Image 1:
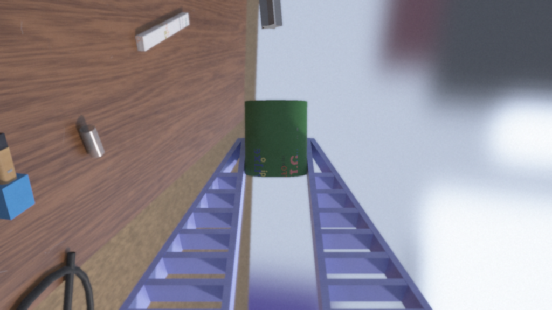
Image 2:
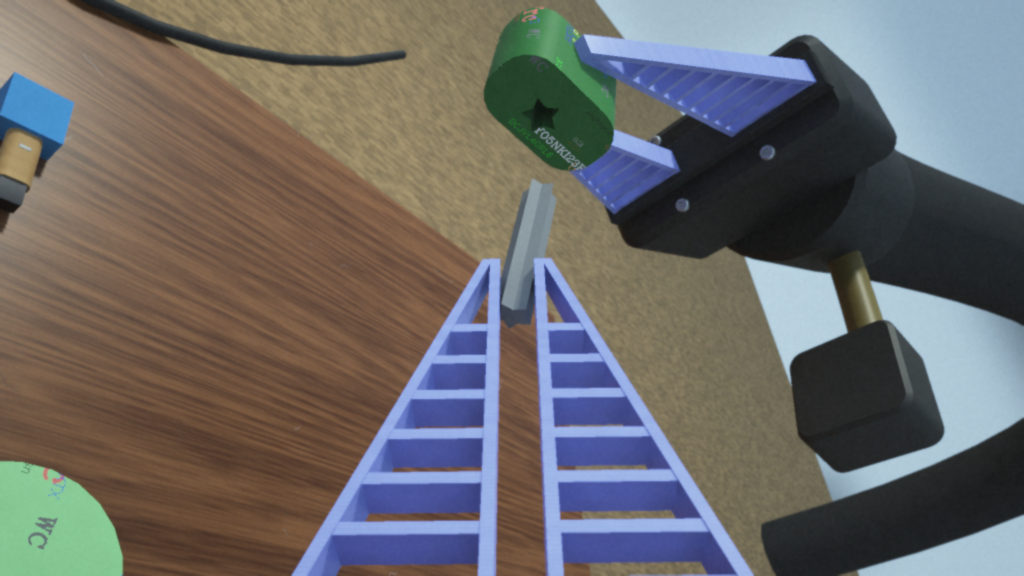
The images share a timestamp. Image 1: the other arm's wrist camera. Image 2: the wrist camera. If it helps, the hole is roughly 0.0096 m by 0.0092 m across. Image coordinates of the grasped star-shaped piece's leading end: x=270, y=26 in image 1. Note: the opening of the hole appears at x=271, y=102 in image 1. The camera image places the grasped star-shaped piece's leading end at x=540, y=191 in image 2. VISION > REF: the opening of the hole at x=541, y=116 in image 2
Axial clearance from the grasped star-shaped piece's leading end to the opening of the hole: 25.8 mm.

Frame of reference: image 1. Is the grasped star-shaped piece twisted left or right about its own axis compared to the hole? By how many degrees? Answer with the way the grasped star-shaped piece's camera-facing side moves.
Right, 18°

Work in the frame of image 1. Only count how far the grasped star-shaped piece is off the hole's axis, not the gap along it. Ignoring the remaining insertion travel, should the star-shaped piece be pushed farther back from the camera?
Yes.

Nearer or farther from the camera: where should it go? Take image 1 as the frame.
farther

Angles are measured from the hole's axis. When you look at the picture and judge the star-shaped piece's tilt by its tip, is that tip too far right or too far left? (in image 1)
The tip is too far right.

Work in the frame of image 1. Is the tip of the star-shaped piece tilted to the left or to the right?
The tip is tilted to the right.

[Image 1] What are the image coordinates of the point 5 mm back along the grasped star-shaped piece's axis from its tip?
x=269, y=12

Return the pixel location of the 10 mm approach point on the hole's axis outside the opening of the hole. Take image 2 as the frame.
x=536, y=139

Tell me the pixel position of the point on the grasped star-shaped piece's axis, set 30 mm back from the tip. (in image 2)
x=516, y=294

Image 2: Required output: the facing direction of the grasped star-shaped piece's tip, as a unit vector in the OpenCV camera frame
[0.18, -0.75, 0.63]

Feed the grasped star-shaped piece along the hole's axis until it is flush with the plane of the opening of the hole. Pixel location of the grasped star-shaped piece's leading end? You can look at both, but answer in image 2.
x=550, y=126

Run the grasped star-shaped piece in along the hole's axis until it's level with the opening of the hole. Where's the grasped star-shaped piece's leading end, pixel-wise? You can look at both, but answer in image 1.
x=271, y=102

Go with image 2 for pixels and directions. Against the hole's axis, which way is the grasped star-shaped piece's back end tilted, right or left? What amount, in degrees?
Left, 3°
